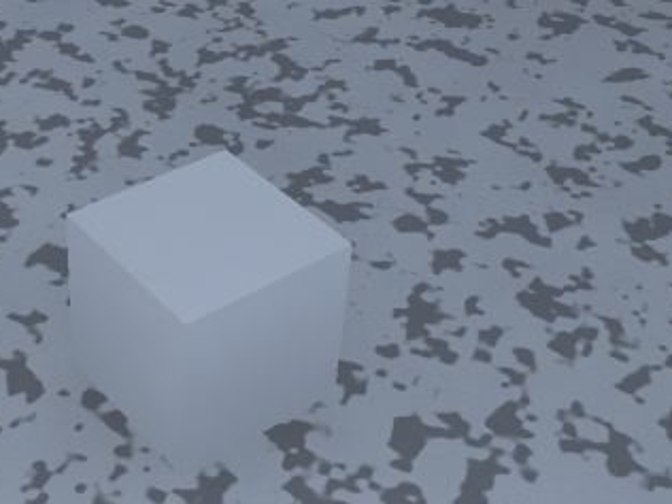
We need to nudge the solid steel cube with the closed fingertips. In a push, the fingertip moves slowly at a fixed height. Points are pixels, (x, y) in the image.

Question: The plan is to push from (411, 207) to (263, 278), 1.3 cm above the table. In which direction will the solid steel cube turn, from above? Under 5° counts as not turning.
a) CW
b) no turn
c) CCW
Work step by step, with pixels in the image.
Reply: In the image, it goes mostly left.
The center of mass is at (204, 306).
The push's line passes through the center of mass.
Pushing left, through the center of mass, slides it with almost no turn.
Answer: b
